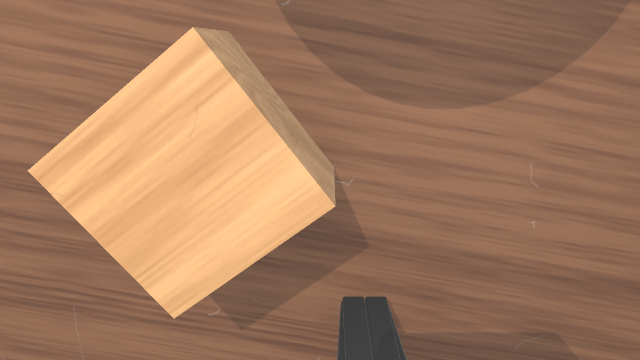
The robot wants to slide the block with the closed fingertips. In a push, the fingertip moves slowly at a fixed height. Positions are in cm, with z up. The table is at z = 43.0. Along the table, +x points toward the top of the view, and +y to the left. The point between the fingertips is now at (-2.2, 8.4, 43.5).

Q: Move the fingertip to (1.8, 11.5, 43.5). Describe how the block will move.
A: It slides along with almost no turn.

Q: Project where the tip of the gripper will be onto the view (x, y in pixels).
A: (252, 204)
